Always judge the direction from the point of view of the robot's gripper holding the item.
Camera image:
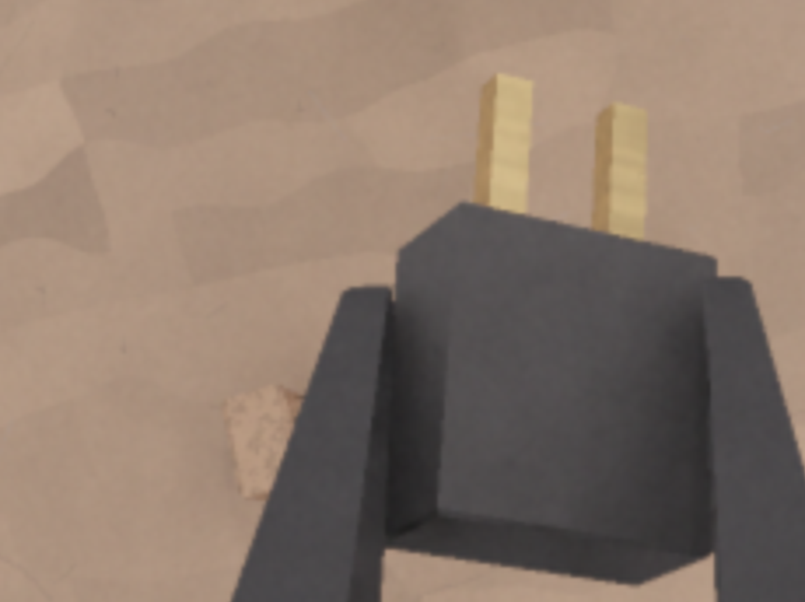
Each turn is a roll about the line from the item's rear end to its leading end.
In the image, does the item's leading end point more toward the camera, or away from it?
Away
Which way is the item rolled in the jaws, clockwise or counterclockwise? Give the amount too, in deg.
29° clockwise
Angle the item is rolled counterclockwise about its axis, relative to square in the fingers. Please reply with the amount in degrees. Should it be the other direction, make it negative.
-29
